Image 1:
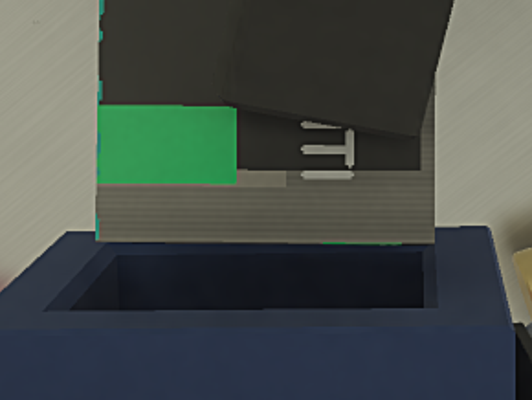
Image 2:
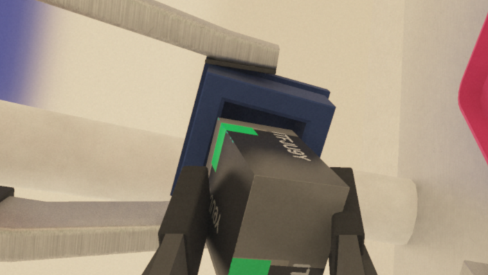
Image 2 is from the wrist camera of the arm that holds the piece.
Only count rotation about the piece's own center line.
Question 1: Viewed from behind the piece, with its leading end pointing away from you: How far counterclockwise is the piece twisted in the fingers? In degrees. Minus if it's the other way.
-15

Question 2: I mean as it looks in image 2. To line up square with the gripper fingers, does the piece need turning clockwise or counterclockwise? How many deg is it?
counterclockwise, 15 degrees

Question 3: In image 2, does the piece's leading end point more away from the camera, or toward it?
away
